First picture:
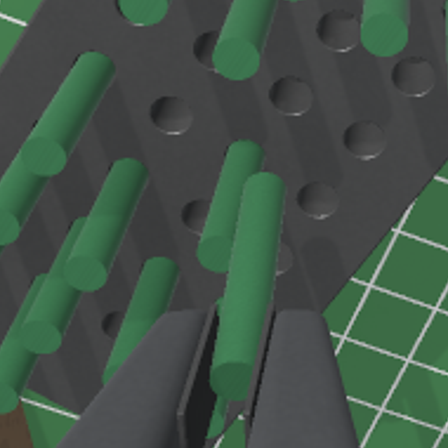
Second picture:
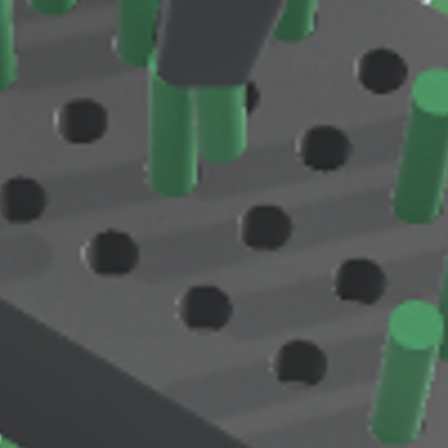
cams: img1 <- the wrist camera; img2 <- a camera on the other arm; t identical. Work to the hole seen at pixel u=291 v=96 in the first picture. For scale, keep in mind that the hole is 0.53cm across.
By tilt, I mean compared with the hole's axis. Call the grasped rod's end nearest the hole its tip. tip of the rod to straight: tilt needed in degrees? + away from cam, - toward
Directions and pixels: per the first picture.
+3°

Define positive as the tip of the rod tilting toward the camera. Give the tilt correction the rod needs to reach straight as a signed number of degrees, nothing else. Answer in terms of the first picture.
-3

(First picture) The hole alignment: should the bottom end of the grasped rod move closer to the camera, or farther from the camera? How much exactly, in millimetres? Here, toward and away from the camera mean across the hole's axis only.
5.1 mm closer

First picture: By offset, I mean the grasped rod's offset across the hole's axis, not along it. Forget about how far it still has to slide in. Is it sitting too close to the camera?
No

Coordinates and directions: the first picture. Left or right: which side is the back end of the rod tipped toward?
Right

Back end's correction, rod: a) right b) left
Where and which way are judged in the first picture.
b

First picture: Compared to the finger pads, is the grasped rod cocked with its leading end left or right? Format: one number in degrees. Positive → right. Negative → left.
-2

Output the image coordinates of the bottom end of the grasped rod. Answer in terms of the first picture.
(265, 189)

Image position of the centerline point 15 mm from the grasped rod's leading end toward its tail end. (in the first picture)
(251, 280)

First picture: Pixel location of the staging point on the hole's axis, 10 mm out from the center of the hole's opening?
(281, 138)

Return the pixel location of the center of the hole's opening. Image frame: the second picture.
(264, 227)

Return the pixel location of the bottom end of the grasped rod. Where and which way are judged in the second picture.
(220, 140)

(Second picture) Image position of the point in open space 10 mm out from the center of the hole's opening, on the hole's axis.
(269, 174)

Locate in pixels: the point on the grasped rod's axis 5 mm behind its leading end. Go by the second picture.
(219, 113)

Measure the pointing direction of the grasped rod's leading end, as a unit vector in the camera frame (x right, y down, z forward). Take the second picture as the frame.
[0.05, 0.32, 0.95]

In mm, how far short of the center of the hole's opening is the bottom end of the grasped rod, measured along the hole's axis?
13.4 mm

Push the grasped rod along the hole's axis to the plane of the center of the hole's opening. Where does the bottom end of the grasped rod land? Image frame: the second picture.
(216, 213)

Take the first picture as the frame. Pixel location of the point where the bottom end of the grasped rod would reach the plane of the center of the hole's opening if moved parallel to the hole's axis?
(279, 129)
